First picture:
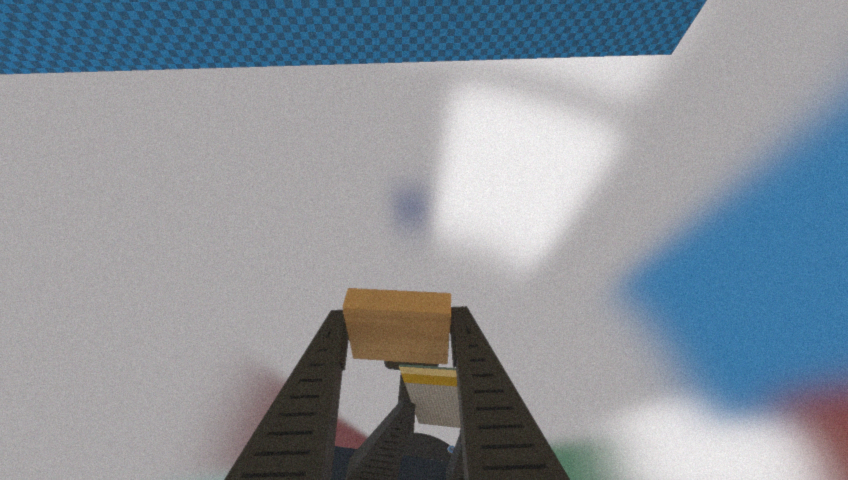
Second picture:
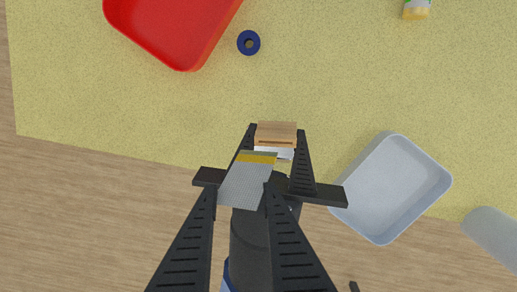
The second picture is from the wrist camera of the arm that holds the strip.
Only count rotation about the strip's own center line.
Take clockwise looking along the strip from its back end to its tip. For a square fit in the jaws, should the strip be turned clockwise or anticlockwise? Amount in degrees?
Clockwise, 10°
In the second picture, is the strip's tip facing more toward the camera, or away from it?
Away
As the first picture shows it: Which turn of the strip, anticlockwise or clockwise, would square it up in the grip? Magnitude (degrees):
Anticlockwise, 10°
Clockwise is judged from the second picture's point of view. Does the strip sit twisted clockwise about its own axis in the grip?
No
